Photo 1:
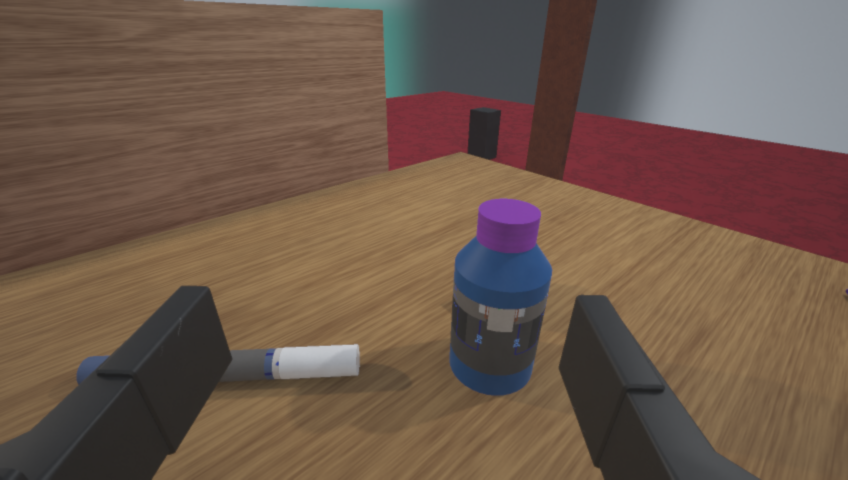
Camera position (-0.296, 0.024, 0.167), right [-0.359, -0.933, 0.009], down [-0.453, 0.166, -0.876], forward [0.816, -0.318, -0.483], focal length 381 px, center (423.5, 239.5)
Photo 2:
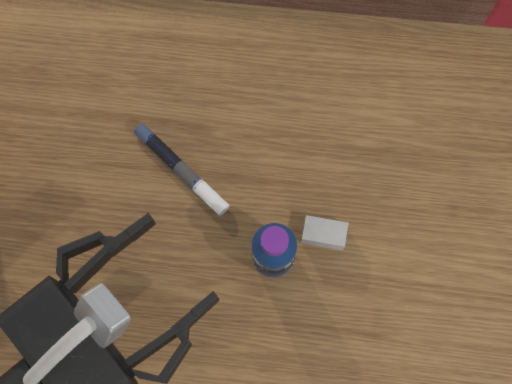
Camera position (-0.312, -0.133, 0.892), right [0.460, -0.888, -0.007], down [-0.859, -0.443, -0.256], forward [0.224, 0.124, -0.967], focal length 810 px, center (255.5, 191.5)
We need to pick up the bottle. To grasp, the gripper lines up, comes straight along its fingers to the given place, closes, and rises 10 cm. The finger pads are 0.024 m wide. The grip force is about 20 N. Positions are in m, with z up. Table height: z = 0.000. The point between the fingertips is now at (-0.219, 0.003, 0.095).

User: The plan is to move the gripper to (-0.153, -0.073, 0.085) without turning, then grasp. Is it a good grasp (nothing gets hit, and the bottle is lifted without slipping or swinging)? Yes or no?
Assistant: Yes
